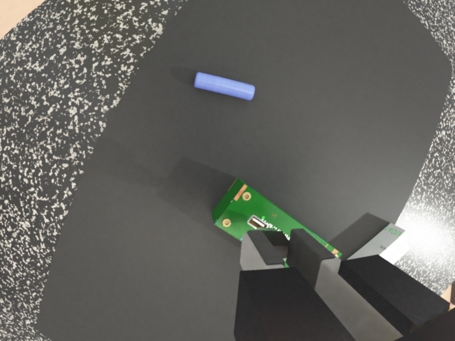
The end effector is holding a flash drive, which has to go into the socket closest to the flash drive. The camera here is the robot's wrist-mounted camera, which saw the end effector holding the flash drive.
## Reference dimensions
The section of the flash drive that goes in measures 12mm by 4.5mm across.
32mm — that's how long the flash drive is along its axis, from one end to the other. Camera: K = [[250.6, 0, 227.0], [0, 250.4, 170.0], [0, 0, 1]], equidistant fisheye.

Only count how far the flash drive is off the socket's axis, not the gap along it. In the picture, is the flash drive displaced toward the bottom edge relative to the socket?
Yes
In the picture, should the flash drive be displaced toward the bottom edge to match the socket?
No
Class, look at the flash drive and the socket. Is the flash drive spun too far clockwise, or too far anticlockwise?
anticlockwise
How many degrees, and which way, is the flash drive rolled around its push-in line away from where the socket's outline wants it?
33° counterclockwise.
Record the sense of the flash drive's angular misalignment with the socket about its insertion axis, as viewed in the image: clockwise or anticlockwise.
anticlockwise
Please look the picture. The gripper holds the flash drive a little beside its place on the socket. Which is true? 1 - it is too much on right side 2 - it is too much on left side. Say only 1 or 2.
1
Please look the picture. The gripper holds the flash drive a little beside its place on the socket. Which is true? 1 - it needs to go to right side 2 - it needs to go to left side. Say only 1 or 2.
2
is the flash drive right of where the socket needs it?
yes
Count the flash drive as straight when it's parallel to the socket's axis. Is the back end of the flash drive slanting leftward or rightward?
It slants leftward.
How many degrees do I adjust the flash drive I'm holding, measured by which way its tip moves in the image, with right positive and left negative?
-7°
